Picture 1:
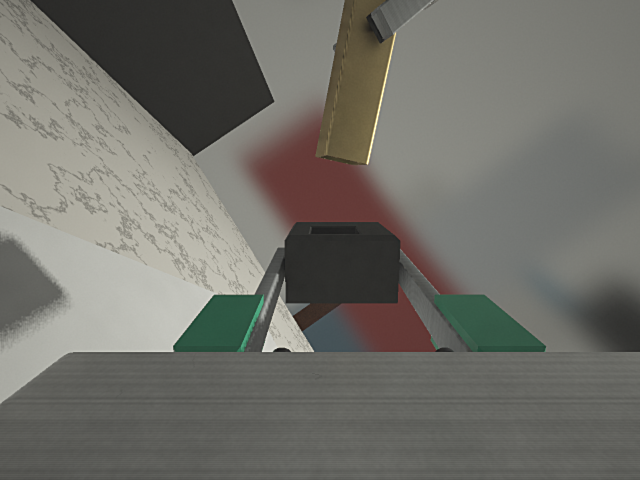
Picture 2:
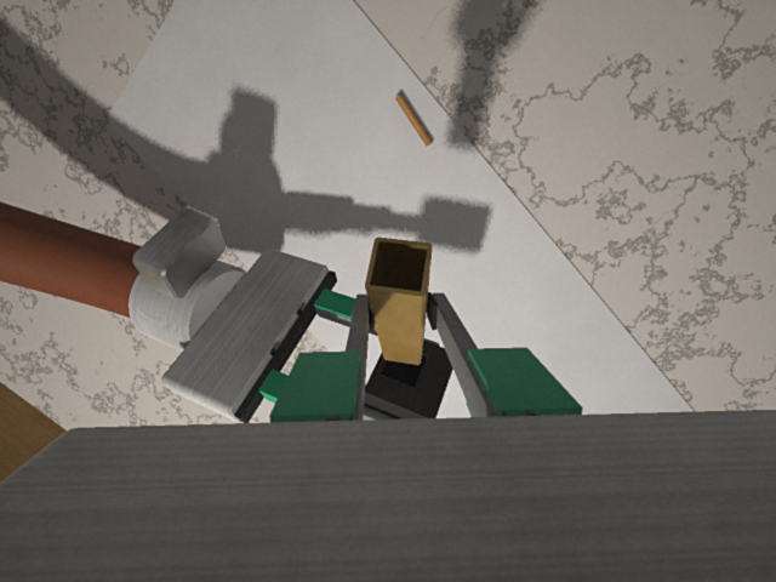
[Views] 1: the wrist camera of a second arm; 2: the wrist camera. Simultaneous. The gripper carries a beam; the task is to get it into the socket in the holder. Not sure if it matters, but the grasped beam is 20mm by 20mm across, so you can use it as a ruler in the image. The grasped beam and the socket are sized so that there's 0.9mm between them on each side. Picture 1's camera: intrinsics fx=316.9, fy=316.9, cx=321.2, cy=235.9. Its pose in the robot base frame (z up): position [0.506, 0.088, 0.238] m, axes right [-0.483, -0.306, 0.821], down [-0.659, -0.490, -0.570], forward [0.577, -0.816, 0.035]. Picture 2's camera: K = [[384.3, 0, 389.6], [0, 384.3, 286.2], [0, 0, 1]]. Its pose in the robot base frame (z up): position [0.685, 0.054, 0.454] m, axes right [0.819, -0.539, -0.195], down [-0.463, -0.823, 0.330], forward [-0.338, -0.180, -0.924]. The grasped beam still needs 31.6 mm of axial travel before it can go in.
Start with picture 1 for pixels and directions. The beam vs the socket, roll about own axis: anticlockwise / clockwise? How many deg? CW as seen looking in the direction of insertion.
13° anticlockwise

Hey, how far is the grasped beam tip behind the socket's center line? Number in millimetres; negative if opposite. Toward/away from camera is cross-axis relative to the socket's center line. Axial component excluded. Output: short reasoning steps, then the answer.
Picture 1: tip at (340, 160), socket at (334, 229)
Picture 2: tip at (404, 344), socket at (404, 364)
Let g be the gap along the axis, d the offset away from picture 1's camera, and s the offset to the right in picture 1
s ≈ 2.6 mm
In picture 1 it looks 31.2 mm out along the axis: 0.99 g + 0.16 d = 31.2
In picture 2 it looks -0.6 mm across the axis (right is positive): 0.93 d - 0.36 s = -0.6
Solving: g = 31.5 mm, d = 0.4 mm
So: 0.4

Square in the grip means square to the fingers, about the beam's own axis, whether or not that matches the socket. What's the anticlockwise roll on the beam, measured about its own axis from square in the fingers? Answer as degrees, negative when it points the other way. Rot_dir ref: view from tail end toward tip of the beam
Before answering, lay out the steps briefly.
Across its tip, its midline runs from (319, 155) to (361, 165)
Square in the fingers, that would run from (320, 155) to (359, 165)
So it's rolled about 11° clockwise
So: -11

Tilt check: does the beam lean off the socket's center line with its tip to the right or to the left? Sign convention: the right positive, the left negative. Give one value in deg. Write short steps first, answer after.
Tip at (340, 160)
50 mm back along its center line: (364, 42)
If it were straight, that would be at (341, 38)
The difference has a component of 22.6 px to the right
At about 2.37 px/mm, that's 22.6 / 2.37 = 9.5 mm
Its tail end leans asin(9.5 / 50) = 11° that way, so its tip points to the left
So: -11

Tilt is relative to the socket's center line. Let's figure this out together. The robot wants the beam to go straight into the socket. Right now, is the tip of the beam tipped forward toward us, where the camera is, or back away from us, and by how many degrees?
Forward toward us, 2 degrees.
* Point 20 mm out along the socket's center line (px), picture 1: (334, 186)
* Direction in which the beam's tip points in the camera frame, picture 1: [-0.19, 0.97, 0.15]
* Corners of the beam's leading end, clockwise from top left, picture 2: (389, 324), (425, 329), (420, 365), (383, 359)
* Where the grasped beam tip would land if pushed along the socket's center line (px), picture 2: (402, 368)
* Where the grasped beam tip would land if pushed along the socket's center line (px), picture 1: (339, 229)
